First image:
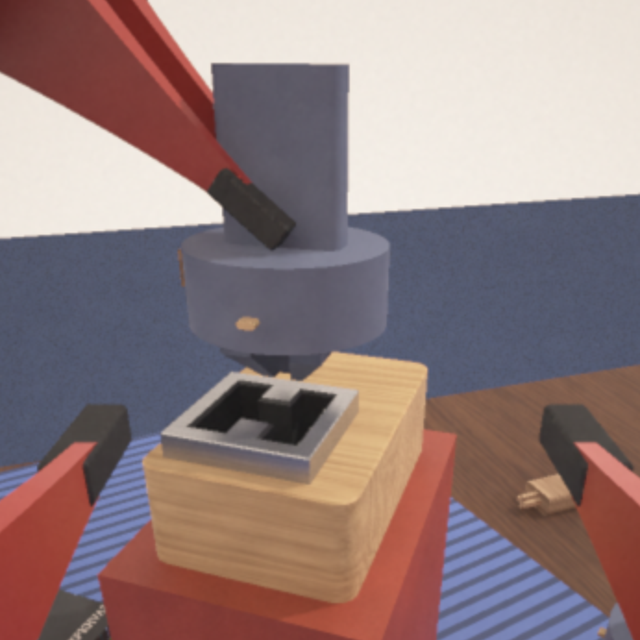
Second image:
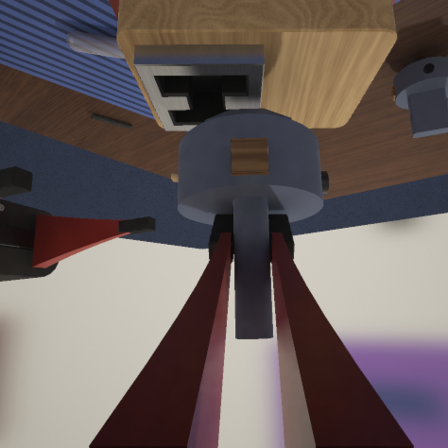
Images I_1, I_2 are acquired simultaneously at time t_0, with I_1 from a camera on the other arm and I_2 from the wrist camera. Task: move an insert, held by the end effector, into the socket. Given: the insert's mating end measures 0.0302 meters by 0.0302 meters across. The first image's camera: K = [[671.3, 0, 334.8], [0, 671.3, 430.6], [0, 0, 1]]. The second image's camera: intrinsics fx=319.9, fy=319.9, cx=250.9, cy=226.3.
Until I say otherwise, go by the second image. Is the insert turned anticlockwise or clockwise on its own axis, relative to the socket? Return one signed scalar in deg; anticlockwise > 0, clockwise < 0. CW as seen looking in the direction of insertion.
1

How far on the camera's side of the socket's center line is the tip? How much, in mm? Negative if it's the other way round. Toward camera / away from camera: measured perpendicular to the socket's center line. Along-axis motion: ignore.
-0.6

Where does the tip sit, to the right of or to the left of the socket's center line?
right

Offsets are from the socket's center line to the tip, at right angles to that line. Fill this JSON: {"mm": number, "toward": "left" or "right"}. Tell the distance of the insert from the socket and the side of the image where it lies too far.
{"mm": 16.3, "toward": "right"}
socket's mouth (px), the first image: [265, 409]
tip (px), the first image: [290, 370]
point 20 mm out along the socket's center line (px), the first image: [261, 345]
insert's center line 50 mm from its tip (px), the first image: [284, 200]
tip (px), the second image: [247, 117]
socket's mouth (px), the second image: [206, 103]
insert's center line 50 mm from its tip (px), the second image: [251, 240]
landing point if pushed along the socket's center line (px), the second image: [247, 104]
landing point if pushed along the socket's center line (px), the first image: [290, 387]

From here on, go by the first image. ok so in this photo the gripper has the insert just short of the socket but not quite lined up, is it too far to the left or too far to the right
too far to the right

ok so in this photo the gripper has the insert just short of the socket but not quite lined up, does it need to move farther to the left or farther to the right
farther to the left

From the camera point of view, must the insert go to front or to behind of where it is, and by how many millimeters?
To front, 14.4 mm
